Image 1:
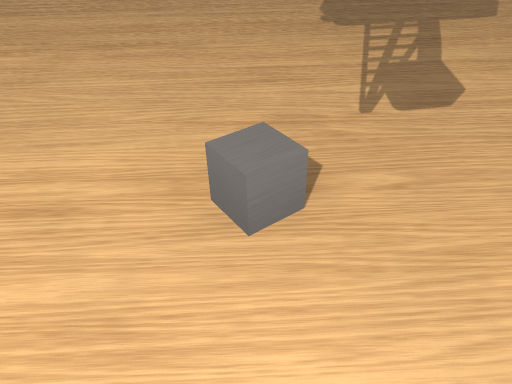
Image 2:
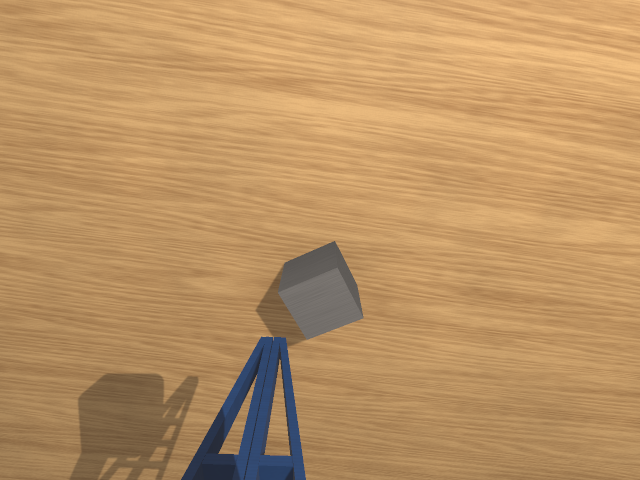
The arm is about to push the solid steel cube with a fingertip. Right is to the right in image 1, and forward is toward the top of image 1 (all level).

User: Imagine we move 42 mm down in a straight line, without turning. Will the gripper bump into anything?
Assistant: No.
